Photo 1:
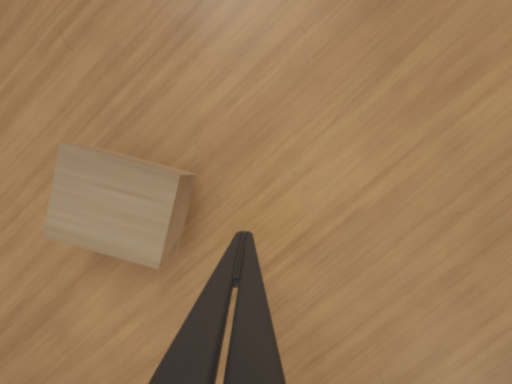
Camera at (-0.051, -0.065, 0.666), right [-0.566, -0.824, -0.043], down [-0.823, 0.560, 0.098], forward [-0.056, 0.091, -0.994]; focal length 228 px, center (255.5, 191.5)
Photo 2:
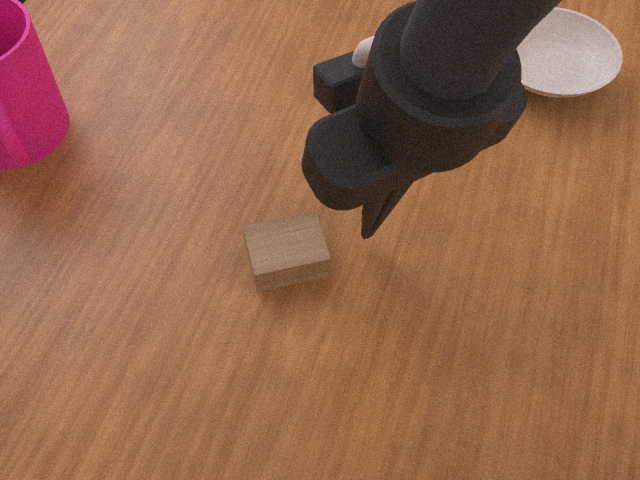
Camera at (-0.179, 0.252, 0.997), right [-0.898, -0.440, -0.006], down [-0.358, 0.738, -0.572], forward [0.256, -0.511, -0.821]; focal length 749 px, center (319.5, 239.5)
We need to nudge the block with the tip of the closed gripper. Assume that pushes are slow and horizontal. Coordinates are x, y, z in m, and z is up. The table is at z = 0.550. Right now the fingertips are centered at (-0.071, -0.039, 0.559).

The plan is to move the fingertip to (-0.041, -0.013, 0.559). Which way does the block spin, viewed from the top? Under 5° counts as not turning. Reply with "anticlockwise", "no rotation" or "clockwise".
no rotation

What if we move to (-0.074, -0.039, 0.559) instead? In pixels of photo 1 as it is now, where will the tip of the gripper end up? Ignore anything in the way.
(248, 240)

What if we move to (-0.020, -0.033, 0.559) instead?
(173, 152)

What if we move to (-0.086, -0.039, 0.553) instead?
(263, 255)

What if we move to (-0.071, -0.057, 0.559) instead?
(276, 213)

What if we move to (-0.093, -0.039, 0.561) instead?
(271, 274)
